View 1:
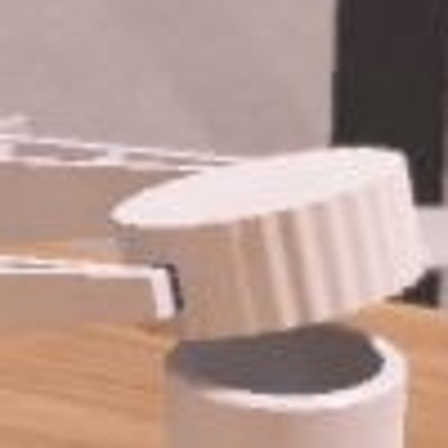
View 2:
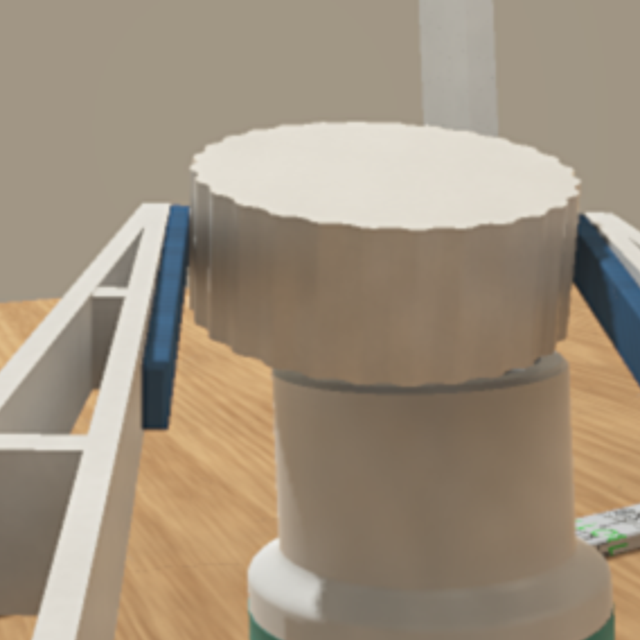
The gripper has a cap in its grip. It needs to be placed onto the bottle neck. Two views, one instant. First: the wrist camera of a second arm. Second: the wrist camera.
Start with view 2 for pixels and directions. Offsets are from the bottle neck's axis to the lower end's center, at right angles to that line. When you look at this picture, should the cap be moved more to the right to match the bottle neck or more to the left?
right
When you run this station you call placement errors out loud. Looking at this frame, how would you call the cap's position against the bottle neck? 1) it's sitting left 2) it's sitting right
1
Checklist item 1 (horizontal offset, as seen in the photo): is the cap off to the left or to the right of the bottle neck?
Left
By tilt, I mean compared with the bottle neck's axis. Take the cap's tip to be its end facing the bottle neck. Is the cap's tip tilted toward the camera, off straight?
No.
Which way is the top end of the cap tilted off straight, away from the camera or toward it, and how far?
Toward the camera, 13 degrees
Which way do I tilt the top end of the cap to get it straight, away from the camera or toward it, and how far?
Away from the camera, 13 degrees
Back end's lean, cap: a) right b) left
a
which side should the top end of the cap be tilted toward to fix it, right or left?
left
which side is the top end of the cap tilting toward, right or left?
right
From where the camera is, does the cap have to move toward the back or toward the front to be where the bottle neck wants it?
back
